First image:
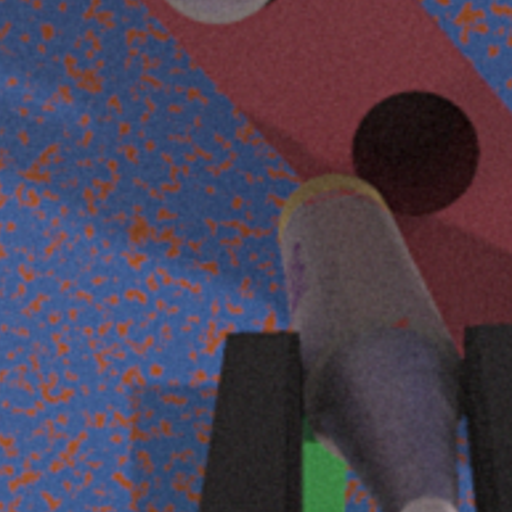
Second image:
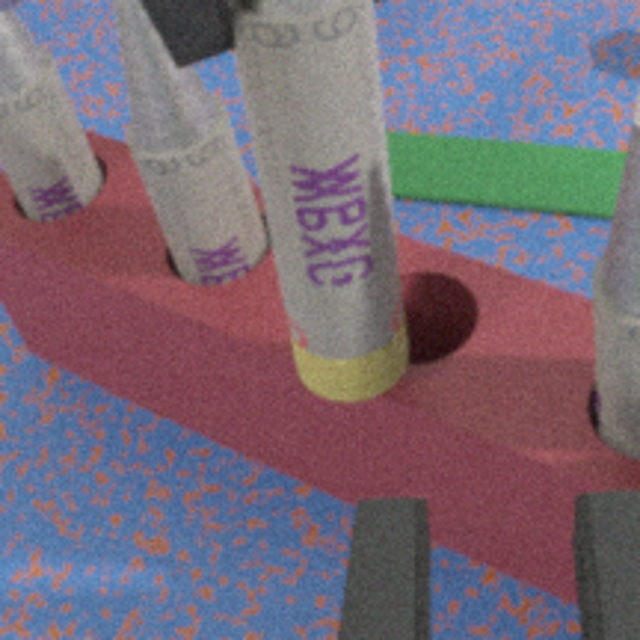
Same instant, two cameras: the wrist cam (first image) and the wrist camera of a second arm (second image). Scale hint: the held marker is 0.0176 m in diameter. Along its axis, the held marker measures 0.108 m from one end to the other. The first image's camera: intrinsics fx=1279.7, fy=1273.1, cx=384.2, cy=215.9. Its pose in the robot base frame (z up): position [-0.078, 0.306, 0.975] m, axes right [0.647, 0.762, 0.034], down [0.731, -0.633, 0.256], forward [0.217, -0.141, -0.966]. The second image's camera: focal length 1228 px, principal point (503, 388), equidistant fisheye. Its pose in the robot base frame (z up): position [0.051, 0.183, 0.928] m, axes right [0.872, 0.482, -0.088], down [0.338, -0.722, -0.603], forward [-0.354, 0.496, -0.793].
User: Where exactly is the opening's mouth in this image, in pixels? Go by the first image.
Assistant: (415, 154)
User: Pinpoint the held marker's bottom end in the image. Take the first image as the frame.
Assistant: (334, 226)
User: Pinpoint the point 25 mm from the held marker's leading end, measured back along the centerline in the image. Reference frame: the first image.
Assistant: (348, 272)
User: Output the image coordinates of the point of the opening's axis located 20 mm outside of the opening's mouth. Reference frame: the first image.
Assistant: (423, 182)
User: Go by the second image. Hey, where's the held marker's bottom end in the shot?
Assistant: (353, 361)
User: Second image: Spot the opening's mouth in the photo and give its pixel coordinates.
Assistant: (417, 317)
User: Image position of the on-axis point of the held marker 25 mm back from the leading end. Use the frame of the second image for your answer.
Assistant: (335, 247)
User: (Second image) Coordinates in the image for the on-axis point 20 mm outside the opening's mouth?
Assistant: (399, 234)
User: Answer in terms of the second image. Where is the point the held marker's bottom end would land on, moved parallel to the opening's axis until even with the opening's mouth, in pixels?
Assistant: (360, 387)
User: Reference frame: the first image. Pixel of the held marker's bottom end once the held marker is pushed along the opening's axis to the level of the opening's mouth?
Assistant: (334, 216)
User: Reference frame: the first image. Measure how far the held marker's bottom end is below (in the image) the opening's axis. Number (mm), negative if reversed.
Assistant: +10.3
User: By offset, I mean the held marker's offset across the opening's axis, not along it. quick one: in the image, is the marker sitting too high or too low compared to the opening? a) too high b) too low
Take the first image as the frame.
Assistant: b
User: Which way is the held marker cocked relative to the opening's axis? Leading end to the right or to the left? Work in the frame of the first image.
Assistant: left
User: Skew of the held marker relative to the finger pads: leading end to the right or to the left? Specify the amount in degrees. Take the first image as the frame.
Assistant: left, 5°
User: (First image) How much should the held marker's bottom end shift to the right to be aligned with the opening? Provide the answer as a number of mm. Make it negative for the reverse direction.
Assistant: +13.1
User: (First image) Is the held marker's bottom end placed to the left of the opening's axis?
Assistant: yes
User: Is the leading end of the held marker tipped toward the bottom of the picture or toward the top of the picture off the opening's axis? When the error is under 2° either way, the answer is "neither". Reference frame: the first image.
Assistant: neither
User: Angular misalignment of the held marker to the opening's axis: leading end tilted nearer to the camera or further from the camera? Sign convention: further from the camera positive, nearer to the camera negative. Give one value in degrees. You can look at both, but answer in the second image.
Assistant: -1
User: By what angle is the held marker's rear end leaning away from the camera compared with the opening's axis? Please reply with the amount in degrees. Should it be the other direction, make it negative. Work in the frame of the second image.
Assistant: +1
